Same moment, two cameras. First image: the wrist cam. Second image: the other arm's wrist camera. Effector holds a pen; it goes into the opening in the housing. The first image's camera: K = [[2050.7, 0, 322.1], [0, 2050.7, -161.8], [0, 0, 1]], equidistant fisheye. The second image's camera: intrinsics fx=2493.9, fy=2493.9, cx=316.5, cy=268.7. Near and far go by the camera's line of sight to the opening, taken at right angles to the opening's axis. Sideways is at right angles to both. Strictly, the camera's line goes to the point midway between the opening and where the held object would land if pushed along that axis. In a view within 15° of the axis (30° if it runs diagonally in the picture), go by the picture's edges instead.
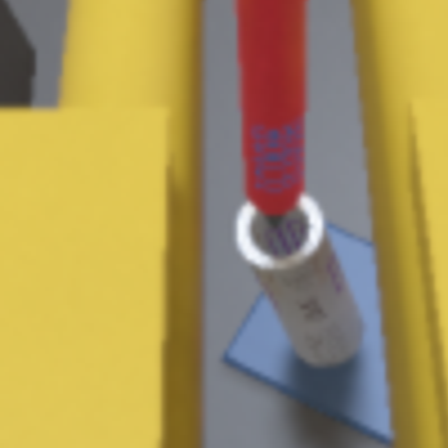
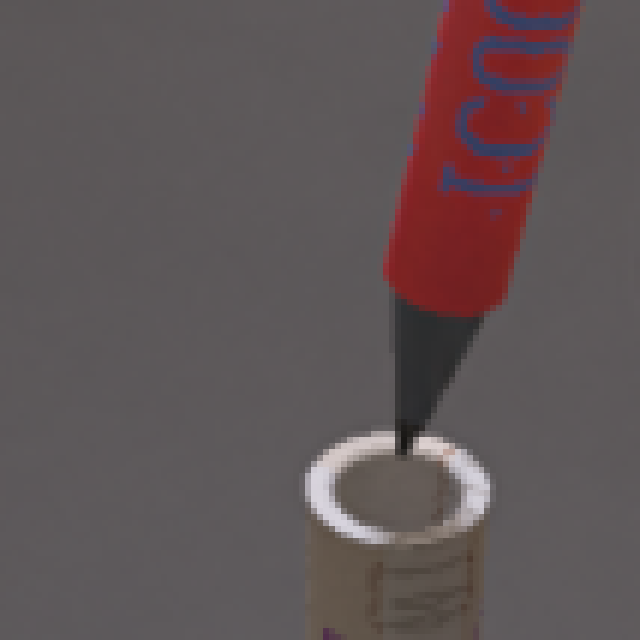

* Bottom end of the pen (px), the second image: (402, 455)
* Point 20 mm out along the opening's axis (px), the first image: (252, 171)
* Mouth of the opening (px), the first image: (279, 227)
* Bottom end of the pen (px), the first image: (274, 226)

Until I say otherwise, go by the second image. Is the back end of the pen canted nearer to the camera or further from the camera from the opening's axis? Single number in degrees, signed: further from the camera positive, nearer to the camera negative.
1

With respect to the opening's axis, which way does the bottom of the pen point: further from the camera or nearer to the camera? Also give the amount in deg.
Nearer, 1 deg
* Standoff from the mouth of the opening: 3.5 mm
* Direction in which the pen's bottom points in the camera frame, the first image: [-0.02, 0.54, 0.84]
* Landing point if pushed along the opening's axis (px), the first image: (279, 235)
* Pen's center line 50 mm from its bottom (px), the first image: (272, 60)

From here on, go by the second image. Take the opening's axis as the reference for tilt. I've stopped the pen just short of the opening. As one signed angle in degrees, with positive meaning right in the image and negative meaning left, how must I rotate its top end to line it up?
-9°
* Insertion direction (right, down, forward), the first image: [0.15, 0.53, 0.84]

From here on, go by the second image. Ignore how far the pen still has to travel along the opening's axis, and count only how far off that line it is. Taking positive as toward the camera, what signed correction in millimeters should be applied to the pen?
-1.1 mm

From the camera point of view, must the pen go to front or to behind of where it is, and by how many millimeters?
To behind, 1.1 mm
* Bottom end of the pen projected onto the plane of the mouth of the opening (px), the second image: (400, 498)
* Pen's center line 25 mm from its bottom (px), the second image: (486, 111)
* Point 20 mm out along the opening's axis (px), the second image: (409, 222)
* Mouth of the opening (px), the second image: (398, 487)

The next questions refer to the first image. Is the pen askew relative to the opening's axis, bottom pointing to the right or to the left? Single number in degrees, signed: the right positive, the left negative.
-9

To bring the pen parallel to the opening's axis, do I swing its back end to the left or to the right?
Left
